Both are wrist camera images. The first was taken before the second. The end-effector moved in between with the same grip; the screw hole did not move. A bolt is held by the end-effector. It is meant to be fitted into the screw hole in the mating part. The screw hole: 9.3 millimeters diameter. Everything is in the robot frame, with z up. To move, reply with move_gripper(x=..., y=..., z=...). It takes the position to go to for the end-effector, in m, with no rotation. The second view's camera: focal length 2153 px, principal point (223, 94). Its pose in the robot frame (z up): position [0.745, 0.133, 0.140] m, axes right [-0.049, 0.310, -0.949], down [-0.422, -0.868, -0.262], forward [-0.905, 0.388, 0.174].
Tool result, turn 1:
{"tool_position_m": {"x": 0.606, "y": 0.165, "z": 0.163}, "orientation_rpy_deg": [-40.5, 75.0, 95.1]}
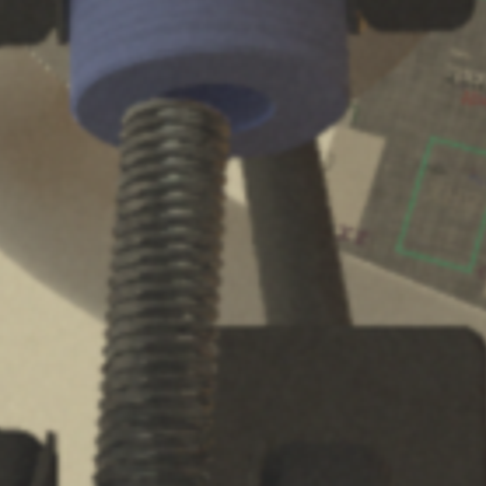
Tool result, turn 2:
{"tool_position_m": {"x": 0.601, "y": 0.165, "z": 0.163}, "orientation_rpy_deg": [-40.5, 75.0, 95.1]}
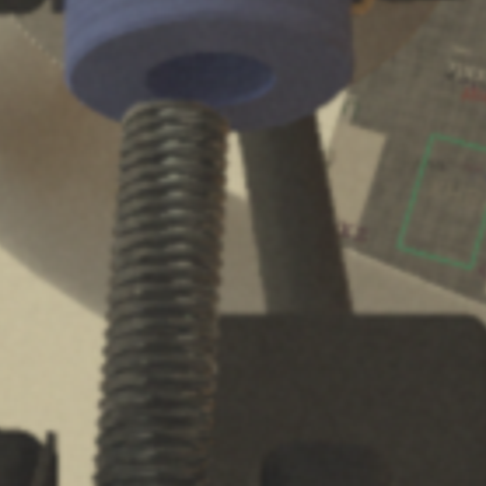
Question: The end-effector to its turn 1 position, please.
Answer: move_gripper(x=0.606, y=0.165, z=0.163)
